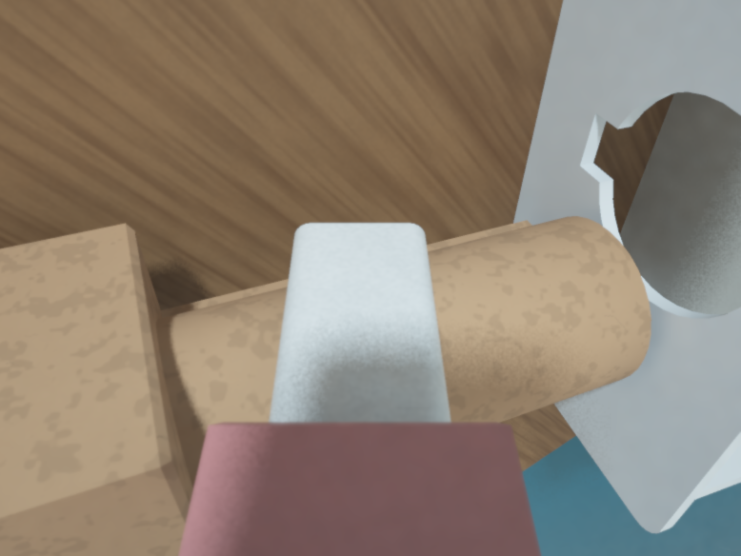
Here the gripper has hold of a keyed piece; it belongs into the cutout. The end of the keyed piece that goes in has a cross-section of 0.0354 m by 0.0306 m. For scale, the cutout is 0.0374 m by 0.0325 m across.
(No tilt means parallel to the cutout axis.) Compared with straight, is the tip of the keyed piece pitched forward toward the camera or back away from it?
The tip is pitched back away from the camera.
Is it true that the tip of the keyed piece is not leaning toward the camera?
Yes
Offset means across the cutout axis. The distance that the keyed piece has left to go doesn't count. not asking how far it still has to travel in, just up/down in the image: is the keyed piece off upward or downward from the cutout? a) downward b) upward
a
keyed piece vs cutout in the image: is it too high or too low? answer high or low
low
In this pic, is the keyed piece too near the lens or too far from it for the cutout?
Too far
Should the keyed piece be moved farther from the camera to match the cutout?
No
